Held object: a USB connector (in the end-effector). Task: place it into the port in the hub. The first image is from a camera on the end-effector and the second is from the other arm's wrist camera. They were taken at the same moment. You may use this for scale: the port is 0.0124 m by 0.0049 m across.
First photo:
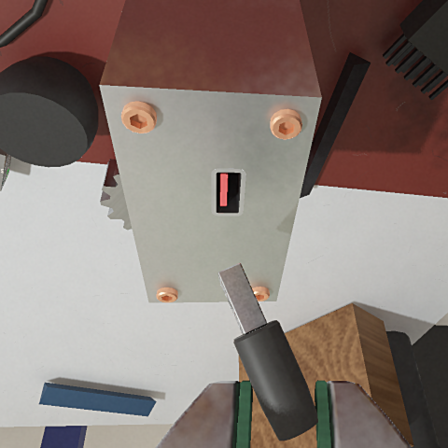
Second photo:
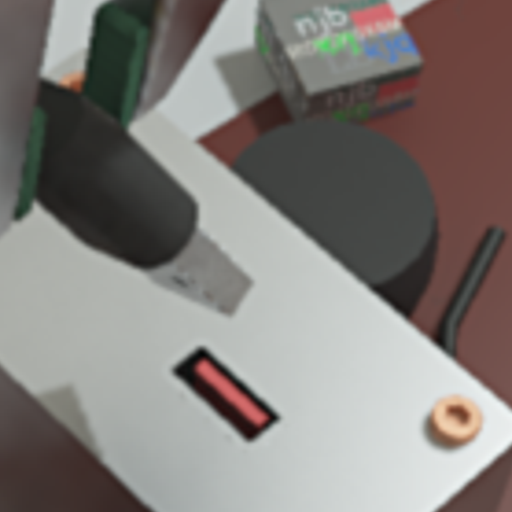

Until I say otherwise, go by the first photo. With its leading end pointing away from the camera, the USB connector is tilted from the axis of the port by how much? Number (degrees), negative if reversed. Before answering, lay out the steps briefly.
If it were straight, the USB connector would be seen about 57° from end-on
It's seen about 83° from end-on
Its rear end leans 83 - 57 = 26° away from the camera, so its leading end points toward the camera
Answer: -26

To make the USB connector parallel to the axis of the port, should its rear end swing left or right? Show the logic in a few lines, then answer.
Leading end at (228, 271)
30 mm back along its center line: (295, 422)
If it were straight, that would be at (229, 440)
The difference has a component of 70.9 px right
At about 6.06 px/mm, that's 70.9 / 6.06 = 11.7 mm
Its rear end leans asin(11.7 / 30) = 23° that way, so its leading end points left
Answer: left

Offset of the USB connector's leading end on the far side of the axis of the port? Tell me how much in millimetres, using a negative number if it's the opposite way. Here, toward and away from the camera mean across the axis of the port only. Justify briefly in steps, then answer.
The first photo: leading end at (228, 271), port at (228, 193)
The second photo: leading end at (204, 282), port at (225, 393)
Let g be the gap along the axis, d the offset away from the first photo's camera, and s the offset to the right in the first photo
s ≈ 0.1 mm
In the first photo it looks 14.9 mm out along the axis: 0.73 g + 0.68 d = 14.9
In the second photo it looks -3.3 mm across the axis (right is positive): -0.78 d - 0.63 s = -3.3
Solving: g = 16.5 mm, d = 4.1 mm
Answer: 4.1

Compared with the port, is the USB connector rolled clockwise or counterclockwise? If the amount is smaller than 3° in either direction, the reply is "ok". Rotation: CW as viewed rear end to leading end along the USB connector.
counterclockwise
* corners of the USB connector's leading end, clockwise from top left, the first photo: (217, 272), (240, 262), (238, 270), (218, 279)
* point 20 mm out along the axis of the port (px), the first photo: (228, 275)
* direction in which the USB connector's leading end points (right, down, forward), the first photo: [-0.42, -0.89, 0.16]
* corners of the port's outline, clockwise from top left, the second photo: (168, 370), (201, 344), (283, 417), (250, 445)
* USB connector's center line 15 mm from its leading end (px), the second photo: (121, 205)
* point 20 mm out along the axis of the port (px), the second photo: (237, 287)
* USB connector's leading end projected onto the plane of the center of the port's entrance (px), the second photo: (196, 369)
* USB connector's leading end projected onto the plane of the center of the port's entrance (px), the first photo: (228, 207)

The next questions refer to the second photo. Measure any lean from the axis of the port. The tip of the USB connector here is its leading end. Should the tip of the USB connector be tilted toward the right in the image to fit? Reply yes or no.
no
